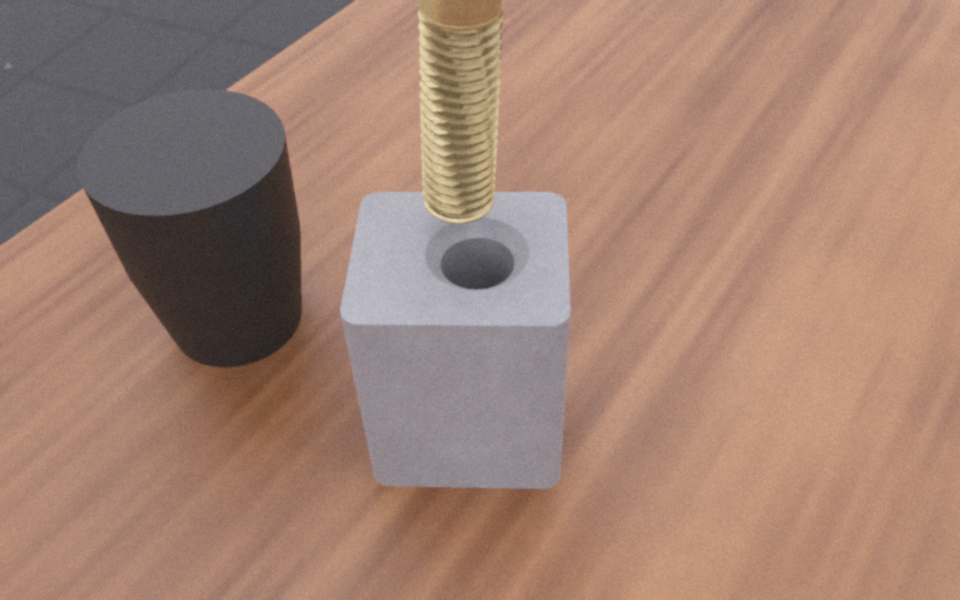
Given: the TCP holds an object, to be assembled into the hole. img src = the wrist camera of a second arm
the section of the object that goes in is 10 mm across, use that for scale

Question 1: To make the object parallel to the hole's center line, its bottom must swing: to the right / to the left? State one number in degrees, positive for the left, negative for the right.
-3.1
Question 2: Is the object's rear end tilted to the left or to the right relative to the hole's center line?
Right
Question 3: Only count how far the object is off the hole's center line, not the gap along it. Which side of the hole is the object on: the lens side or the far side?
the far side
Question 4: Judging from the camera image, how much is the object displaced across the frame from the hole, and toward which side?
2.2 mm toward the left
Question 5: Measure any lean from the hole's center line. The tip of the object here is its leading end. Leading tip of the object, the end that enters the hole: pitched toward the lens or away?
Away
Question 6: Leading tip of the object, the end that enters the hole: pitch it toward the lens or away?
Toward the lens
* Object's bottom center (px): (458, 200)
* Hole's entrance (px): (477, 252)
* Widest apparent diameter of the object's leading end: 69 px
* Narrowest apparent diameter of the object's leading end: 47 px
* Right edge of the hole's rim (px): (514, 250)
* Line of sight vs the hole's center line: 46.2 degrees
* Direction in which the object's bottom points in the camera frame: [-0.03, 0.66, 0.75]
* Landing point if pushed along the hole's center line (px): (459, 222)
